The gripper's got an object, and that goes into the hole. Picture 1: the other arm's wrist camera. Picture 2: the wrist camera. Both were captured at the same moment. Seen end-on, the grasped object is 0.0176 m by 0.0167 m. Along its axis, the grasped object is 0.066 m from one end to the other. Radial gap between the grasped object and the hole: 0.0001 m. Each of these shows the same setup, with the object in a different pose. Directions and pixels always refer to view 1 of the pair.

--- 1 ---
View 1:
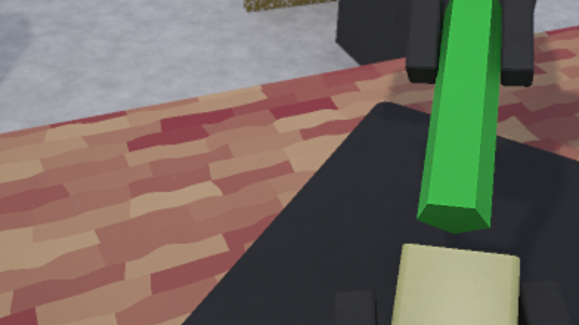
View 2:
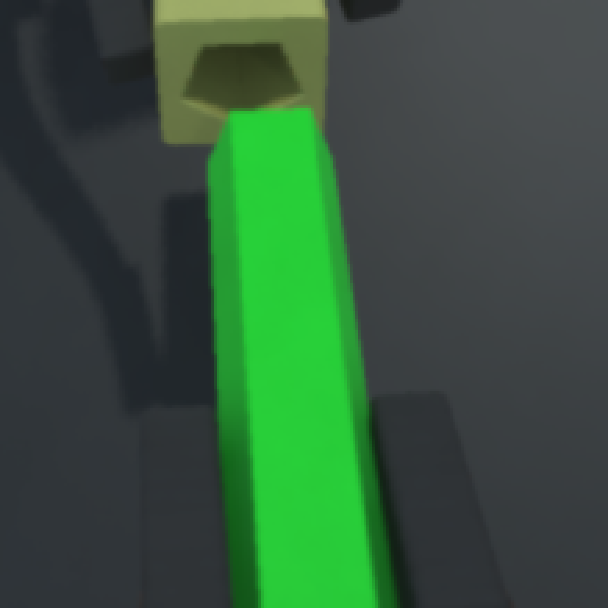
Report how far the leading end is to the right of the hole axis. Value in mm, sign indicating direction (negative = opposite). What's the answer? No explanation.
-3.3
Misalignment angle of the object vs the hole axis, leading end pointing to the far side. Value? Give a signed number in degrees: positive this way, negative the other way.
0

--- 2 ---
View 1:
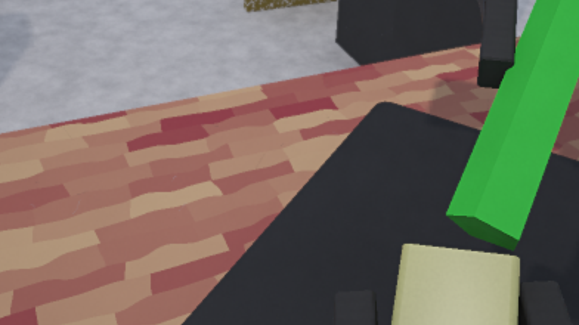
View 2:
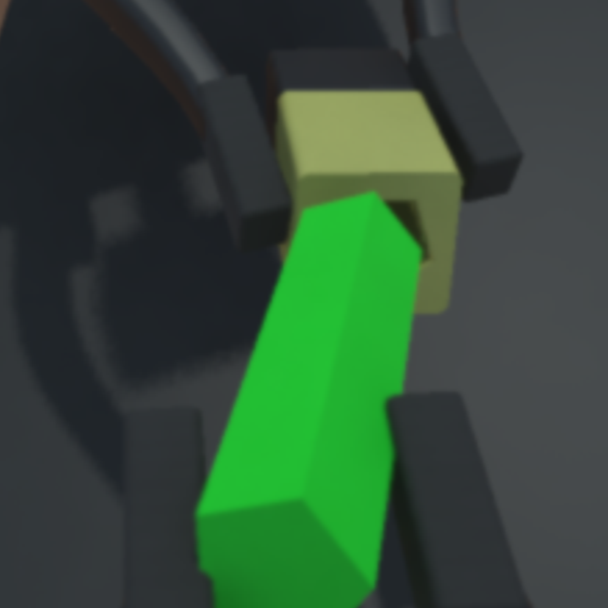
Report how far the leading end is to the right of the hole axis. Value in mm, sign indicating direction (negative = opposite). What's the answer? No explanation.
4.2
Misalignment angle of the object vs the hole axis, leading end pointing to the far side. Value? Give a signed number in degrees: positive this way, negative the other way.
7

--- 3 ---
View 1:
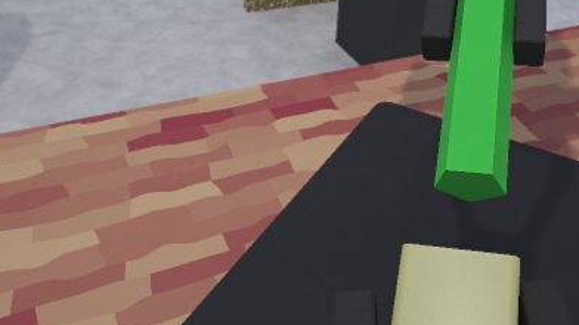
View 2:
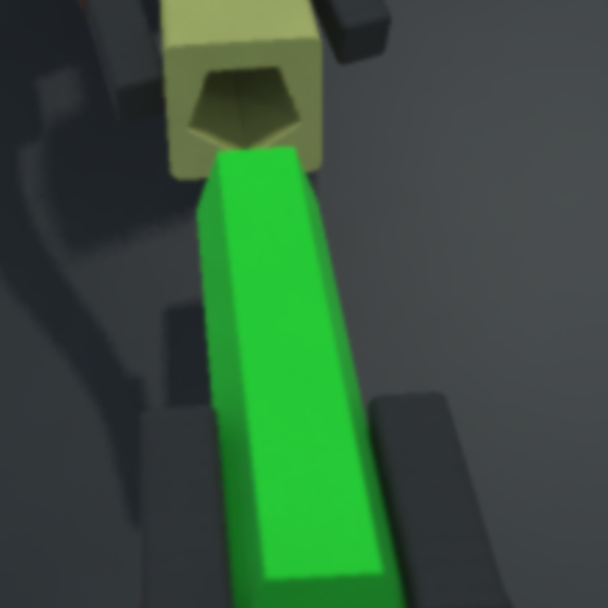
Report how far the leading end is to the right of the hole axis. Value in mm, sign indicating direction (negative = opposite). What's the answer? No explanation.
0.0
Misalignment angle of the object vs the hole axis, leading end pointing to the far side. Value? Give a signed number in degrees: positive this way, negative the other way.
0
